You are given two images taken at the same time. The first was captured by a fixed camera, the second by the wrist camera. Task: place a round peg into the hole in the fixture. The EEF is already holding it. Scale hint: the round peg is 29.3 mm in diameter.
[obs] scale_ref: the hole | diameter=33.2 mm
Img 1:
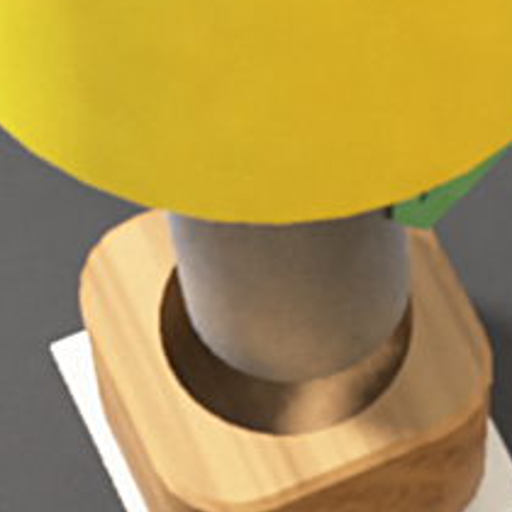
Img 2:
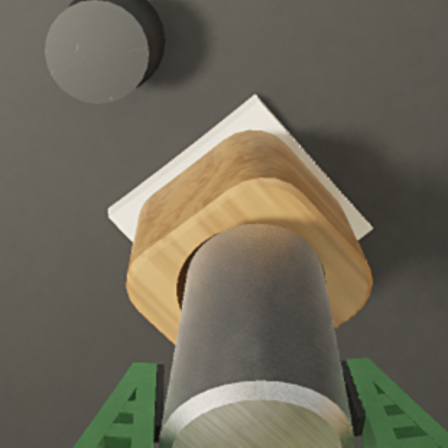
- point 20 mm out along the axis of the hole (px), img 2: (257, 339)
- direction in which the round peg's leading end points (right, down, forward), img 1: [0.06, 0.42, 0.90]

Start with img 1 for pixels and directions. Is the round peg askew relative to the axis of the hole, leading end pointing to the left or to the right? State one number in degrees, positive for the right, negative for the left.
3

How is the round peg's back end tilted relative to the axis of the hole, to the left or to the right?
left
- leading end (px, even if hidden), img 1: (298, 286)
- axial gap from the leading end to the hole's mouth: 2 mm
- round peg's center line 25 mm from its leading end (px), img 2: (256, 342)
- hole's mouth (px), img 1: (285, 318)

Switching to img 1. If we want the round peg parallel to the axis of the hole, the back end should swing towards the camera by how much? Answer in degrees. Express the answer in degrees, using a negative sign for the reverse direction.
1
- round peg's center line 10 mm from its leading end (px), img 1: (292, 251)
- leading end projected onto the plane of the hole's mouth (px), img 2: (254, 274)
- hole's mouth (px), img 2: (251, 289)

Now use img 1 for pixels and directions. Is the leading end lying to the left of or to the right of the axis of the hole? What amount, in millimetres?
2 mm right

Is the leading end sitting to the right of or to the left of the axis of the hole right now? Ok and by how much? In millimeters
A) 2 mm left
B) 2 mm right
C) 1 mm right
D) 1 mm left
B
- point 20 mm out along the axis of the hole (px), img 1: (281, 251)
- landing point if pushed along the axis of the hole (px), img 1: (298, 292)
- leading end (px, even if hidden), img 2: (255, 278)

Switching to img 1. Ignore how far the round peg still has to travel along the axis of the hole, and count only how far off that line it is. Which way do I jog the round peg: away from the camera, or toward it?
toward
